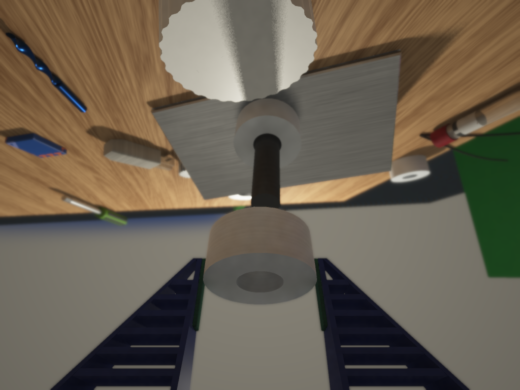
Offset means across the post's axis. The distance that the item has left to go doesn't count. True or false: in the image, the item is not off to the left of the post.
False

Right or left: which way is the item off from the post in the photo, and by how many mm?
Left, 2 mm

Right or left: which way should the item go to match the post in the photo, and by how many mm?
Right, 2 mm

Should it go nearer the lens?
No

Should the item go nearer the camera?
No

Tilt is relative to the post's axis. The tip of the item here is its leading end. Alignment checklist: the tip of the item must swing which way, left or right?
right

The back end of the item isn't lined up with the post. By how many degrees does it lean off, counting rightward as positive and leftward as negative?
+2°

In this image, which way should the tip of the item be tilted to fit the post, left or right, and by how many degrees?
Right, 2 degrees
